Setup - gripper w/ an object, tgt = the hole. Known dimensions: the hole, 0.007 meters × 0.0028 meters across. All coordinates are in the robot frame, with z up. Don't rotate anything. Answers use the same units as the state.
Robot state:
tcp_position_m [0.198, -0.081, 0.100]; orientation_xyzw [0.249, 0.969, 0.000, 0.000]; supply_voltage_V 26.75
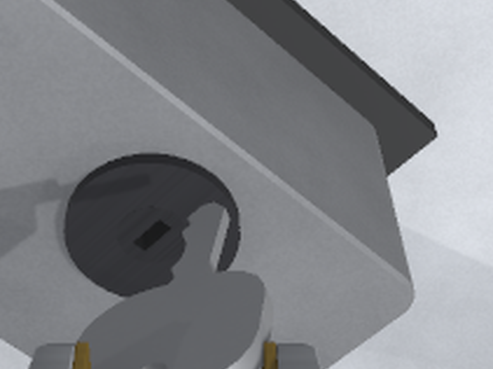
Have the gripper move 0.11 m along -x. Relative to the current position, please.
[-0.110, 0.000, 0.000]
